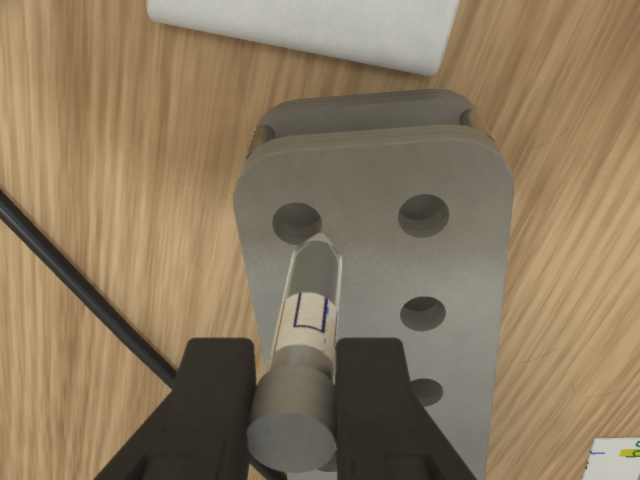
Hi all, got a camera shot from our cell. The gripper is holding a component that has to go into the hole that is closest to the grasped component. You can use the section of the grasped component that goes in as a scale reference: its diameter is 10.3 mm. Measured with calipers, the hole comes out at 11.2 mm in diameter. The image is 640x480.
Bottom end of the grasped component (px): [320, 238]
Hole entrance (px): [297, 224]
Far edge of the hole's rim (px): [295, 245]
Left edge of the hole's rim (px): [272, 222]
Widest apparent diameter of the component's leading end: 12 px
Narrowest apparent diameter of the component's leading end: 10 px
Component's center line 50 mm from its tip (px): [292, 424]
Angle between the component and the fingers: 6 degrees
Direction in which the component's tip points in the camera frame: [0.08, -0.53, 0.85]
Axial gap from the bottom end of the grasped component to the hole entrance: 6 mm
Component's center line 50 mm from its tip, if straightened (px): [308, 430]
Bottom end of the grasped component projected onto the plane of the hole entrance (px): [321, 223]
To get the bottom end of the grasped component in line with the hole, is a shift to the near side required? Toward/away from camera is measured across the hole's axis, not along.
No
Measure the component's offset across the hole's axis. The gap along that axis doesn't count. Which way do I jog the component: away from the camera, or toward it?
away
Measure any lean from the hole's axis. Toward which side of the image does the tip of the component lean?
Right
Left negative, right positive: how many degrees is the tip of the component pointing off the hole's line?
3°
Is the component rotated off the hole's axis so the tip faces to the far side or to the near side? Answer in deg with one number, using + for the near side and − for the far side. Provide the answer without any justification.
-1
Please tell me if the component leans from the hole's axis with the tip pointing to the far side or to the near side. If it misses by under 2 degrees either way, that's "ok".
ok
